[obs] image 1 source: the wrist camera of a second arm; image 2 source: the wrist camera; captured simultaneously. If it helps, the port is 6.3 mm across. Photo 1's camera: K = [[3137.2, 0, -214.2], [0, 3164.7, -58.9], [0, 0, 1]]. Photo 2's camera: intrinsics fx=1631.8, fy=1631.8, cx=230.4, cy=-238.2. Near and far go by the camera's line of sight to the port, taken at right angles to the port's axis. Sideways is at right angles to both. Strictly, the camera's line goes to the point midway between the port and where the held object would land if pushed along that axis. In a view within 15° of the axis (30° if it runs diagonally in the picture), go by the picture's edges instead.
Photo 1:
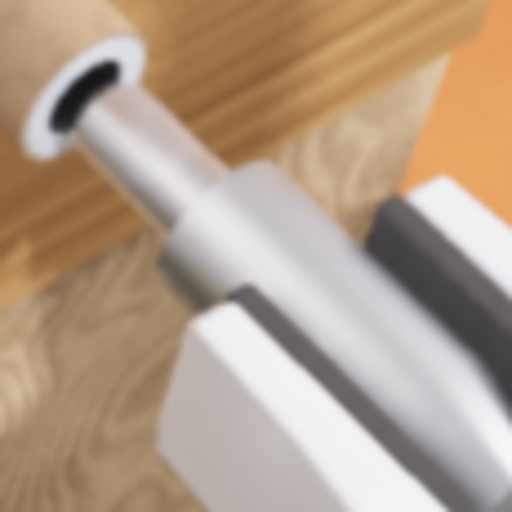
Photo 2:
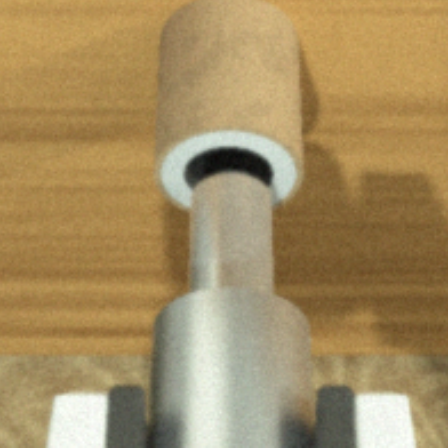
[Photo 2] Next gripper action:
It's lined up and straight, so push it straight in.
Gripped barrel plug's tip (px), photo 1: (99, 108)
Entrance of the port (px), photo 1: (84, 96)
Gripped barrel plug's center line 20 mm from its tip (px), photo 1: (321, 326)
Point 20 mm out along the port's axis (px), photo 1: (304, 313)
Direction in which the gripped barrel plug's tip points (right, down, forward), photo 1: [-0.60, -0.61, 0.52]
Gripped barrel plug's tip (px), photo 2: (230, 188)
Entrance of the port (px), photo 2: (228, 174)
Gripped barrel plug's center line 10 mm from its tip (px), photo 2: (230, 318)
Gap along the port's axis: 0.12 cm
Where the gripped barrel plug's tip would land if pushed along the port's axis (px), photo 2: (230, 174)
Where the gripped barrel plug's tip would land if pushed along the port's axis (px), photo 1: (86, 95)
